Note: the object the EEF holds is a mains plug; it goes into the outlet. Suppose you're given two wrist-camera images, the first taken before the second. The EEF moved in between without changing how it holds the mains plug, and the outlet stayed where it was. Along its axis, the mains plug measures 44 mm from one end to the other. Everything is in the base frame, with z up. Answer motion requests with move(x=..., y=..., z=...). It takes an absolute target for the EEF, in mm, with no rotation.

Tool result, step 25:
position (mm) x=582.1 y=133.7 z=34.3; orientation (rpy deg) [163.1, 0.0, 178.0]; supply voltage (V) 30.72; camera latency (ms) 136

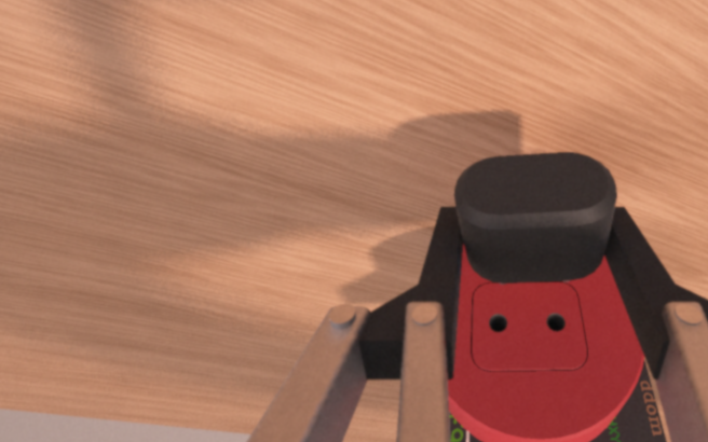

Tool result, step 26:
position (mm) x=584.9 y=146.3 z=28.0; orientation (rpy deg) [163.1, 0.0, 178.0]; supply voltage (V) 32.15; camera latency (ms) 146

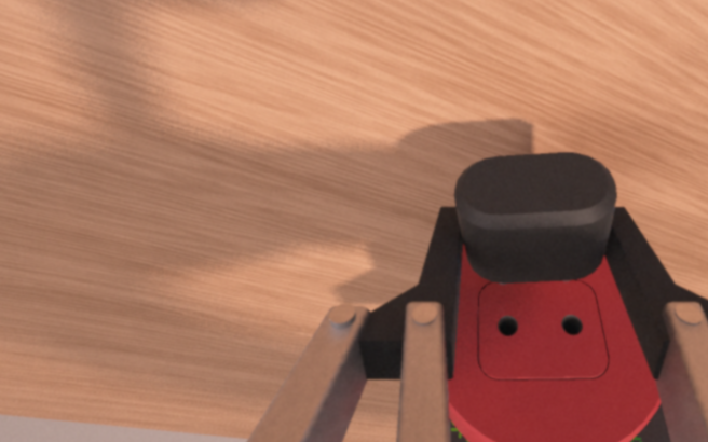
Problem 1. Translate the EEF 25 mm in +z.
move(x=584.9, y=146.3, z=53.0)

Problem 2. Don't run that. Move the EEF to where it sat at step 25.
move(x=582.1, y=133.7, z=34.3)

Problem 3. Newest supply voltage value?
32.15 V
